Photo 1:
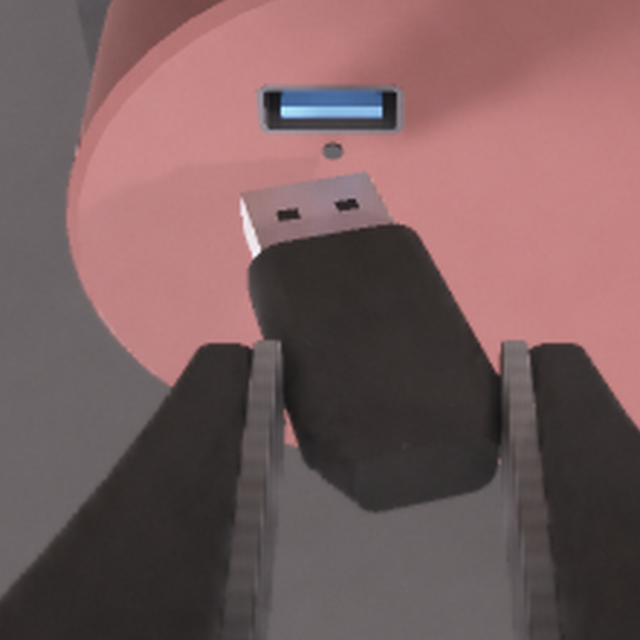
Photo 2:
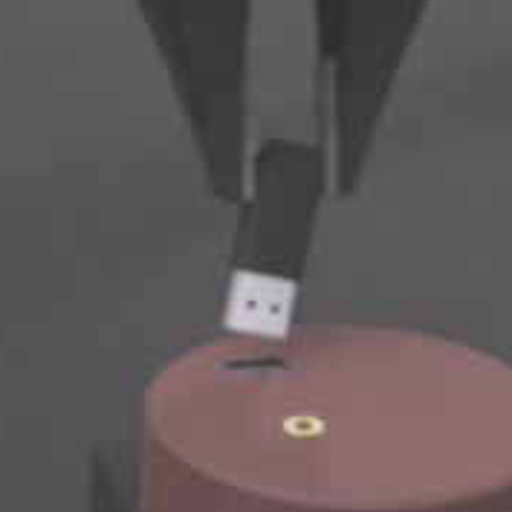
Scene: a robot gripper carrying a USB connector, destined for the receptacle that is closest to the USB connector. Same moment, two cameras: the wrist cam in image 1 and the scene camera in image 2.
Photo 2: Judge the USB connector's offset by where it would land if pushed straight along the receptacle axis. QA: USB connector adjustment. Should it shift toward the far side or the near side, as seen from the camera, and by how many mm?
Far side, 3.9 mm

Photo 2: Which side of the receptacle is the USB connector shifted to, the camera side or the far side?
The camera side, 3.9 mm.

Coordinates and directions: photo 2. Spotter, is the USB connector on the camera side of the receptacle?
Yes

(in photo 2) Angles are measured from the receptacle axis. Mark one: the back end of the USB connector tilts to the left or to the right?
right

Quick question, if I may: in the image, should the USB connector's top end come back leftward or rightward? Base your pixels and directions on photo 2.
It should come back 9° leftward.

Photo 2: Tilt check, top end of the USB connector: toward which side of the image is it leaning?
Right

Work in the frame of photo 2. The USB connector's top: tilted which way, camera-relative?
Away from the camera.

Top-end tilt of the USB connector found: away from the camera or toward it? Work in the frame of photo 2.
The top end is tilted 21° away from the camera.

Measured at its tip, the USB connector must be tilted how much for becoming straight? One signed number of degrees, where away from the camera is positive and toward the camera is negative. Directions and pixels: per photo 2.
+21°

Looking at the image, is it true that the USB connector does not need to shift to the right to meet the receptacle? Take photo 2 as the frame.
No

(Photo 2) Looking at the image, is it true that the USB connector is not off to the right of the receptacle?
Yes
